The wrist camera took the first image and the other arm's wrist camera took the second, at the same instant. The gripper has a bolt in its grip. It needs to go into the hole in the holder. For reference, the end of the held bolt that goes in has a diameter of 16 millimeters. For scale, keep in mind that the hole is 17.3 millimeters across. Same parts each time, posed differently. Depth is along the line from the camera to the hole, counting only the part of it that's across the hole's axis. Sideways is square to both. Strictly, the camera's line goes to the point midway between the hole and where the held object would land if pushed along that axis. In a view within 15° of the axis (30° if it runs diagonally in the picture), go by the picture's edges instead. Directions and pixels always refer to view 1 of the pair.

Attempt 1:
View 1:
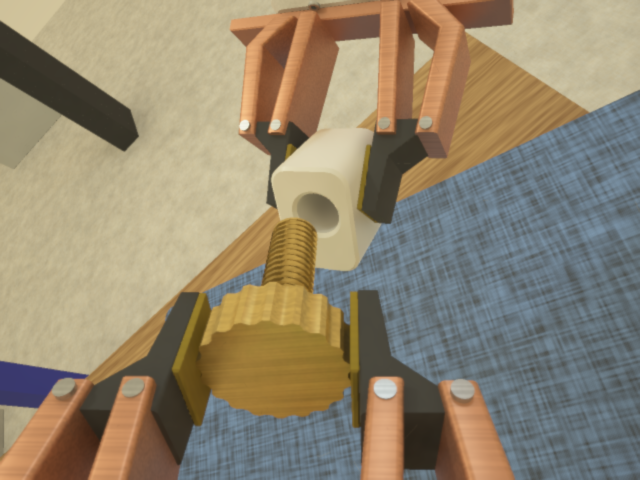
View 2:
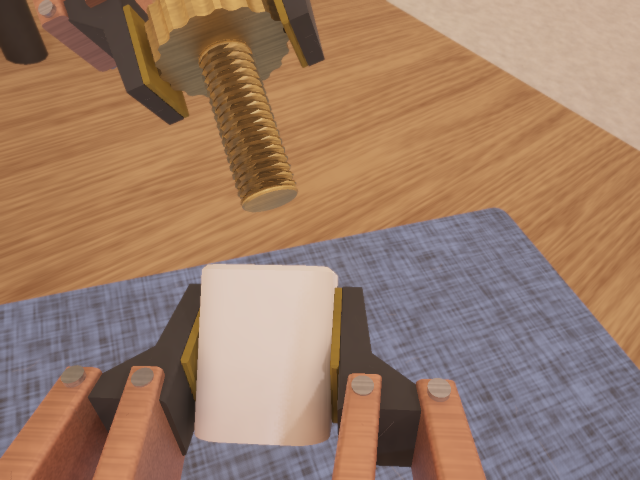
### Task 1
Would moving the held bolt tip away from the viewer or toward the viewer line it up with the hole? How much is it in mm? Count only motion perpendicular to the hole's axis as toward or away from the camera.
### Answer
away, 2.0 mm
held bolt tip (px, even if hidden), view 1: (295, 235)
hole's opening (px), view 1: (316, 215)

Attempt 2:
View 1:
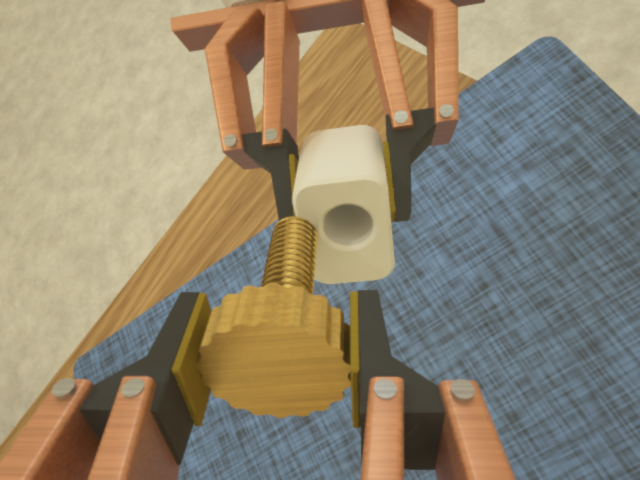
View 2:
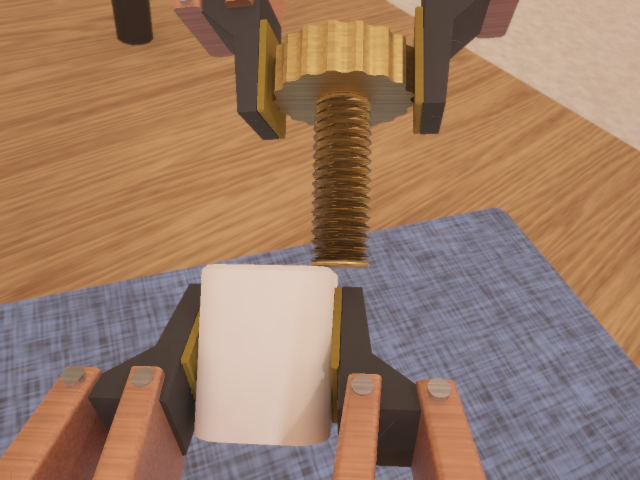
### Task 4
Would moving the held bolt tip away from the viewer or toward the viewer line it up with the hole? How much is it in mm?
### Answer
toward, 3.7 mm
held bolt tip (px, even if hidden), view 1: (295, 234)
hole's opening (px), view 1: (348, 228)

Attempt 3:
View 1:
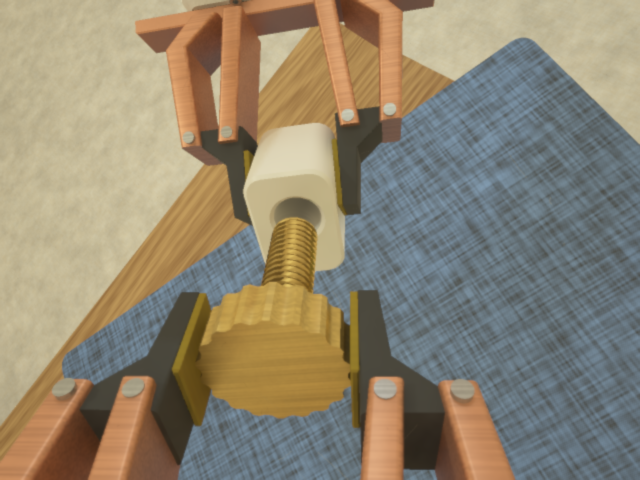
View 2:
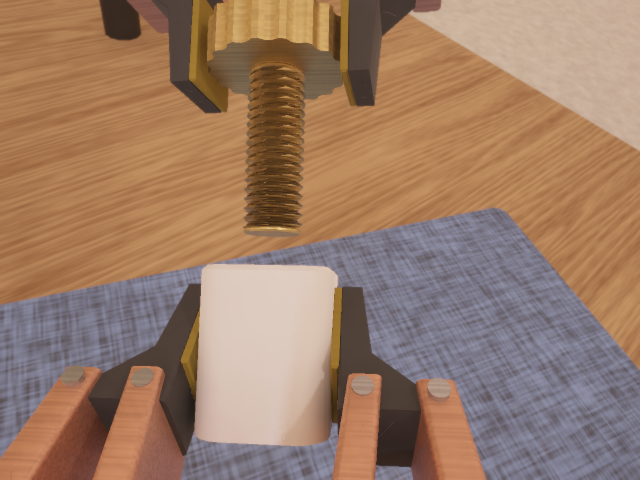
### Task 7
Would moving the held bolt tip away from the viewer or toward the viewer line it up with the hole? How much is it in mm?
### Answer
0.0 mm
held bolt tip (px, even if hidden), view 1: (295, 235)
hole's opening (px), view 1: (297, 219)

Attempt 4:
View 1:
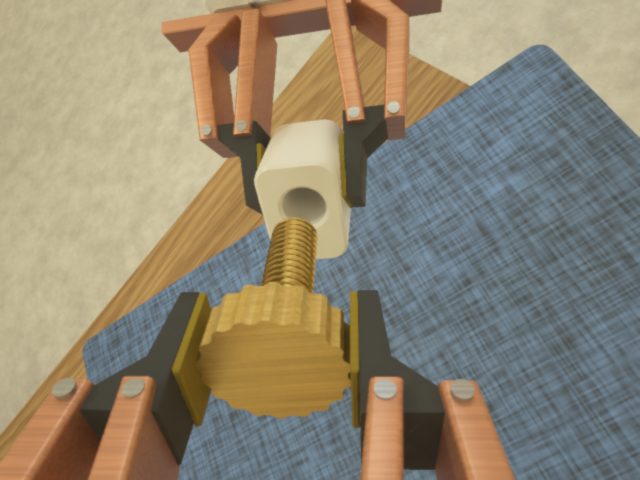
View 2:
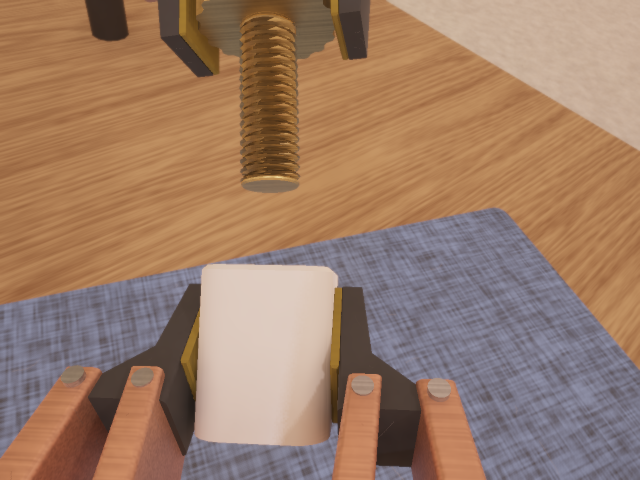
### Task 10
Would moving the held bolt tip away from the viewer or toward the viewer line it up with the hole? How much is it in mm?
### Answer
away, 3.0 mm
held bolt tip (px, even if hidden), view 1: (295, 235)
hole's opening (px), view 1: (303, 208)

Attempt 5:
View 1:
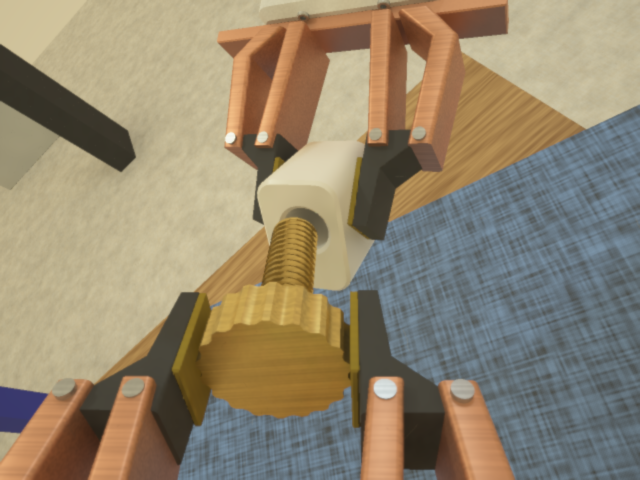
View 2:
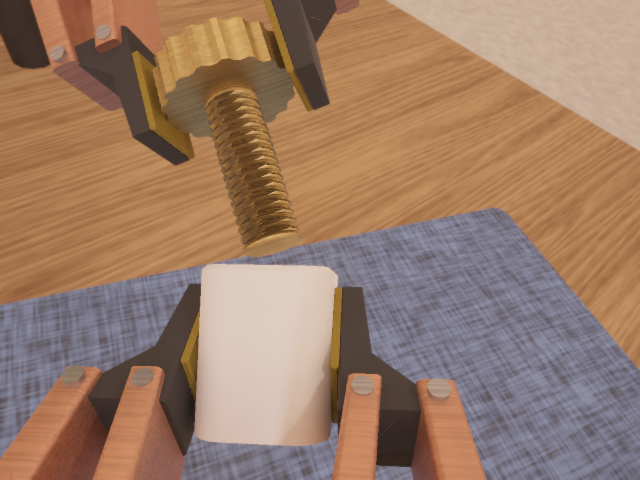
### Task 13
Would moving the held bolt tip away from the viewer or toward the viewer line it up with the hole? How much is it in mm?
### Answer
away, 0.7 mm
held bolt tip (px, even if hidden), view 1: (295, 235)
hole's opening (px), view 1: (304, 231)

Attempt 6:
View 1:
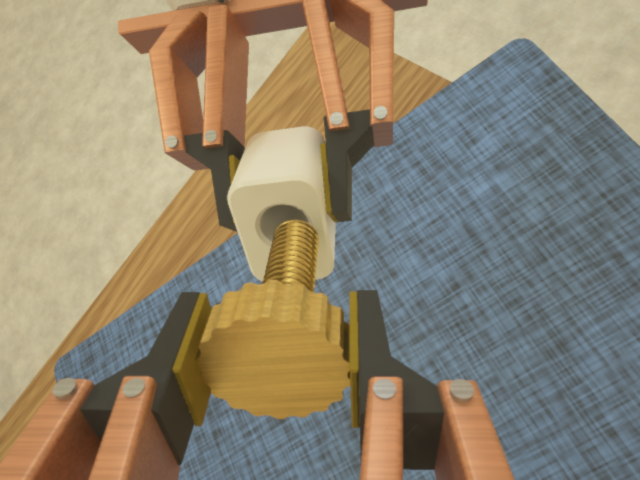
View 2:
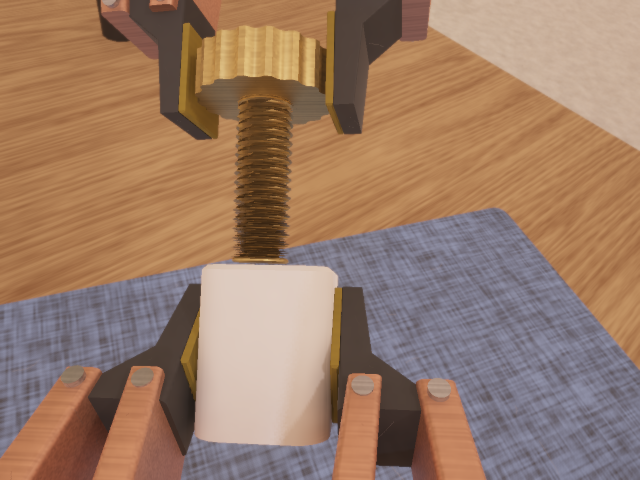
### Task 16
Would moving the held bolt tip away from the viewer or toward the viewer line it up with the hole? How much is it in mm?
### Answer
toward, 2.1 mm
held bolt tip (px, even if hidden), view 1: (296, 237)
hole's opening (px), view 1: (284, 227)
